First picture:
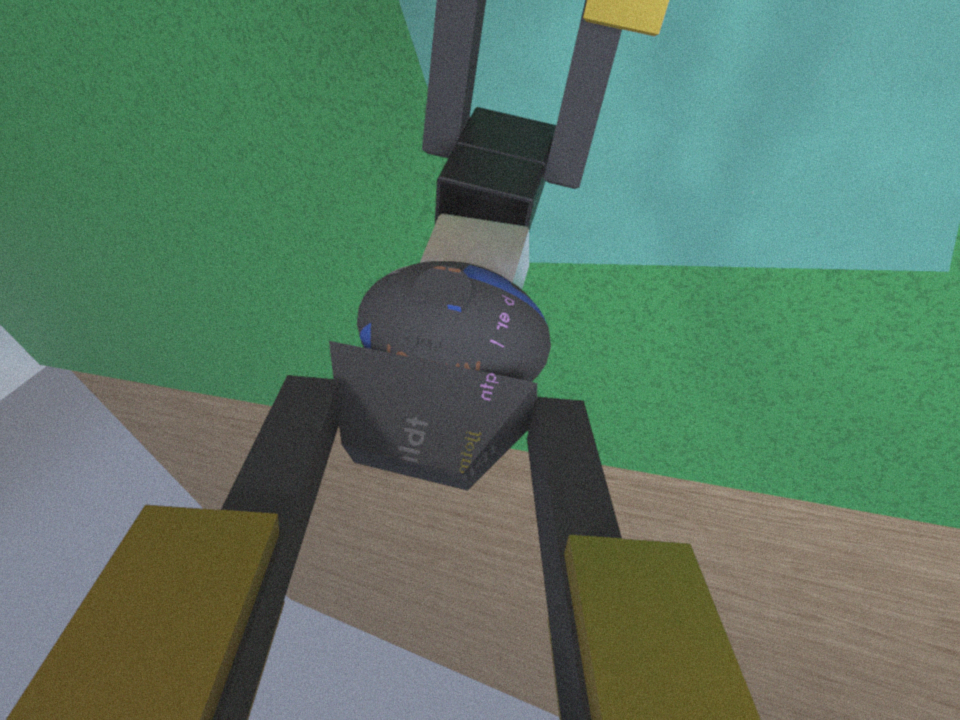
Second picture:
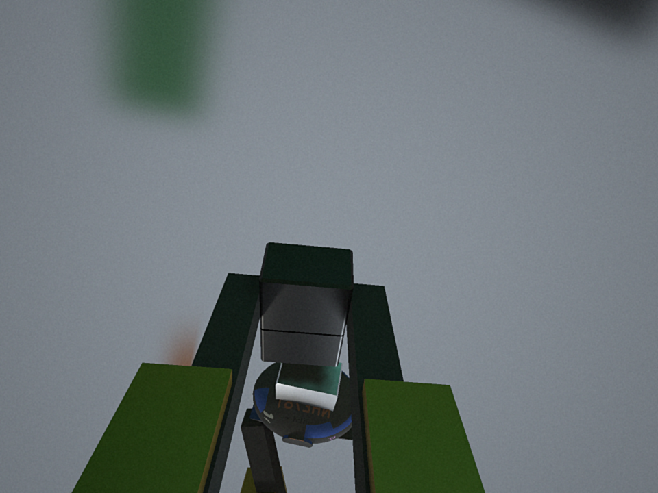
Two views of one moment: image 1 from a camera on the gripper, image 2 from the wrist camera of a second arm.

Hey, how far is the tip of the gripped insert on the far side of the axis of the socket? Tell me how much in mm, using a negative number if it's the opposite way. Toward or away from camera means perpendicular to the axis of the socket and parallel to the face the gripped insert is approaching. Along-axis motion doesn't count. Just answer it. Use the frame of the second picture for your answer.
-4.0
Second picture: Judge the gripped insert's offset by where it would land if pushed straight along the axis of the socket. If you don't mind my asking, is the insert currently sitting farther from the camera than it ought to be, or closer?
closer
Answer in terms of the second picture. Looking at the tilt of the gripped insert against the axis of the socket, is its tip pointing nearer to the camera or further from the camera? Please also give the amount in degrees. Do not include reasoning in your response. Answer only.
11° nearer
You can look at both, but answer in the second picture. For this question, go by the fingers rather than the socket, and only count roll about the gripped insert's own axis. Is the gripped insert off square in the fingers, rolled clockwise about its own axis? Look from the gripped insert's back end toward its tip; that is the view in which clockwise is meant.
No
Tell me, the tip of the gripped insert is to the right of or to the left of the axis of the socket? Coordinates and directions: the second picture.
Right
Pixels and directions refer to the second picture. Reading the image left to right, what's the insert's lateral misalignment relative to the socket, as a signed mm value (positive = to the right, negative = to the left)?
+5.4 mm
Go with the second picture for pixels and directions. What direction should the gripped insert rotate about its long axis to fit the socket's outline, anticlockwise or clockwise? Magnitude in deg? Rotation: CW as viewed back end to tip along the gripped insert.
8° clockwise
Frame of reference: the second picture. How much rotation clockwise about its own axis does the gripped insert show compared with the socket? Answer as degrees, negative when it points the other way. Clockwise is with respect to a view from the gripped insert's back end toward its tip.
-8
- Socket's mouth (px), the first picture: [481, 214]
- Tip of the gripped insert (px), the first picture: [486, 237]
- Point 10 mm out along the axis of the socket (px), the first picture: [474, 231]
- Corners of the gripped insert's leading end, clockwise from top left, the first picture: [442, 214], [527, 226], [528, 260], [448, 247]
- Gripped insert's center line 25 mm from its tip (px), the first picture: [464, 299]
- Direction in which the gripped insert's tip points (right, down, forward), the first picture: [0.27, -0.84, 0.48]
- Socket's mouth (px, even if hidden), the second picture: [301, 343]
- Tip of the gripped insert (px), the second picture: [310, 372]
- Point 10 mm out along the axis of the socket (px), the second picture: [300, 356]
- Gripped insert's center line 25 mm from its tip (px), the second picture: [307, 390]
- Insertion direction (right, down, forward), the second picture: [0.10, -0.74, -0.66]
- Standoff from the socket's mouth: 16.4 mm
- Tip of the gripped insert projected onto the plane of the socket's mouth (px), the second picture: [312, 352]
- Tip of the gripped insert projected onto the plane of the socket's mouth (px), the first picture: [497, 208]
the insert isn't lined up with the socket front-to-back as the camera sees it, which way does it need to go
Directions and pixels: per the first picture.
back, away from the camera
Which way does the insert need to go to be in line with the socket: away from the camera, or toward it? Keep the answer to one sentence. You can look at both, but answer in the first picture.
It needs to go away from the camera.
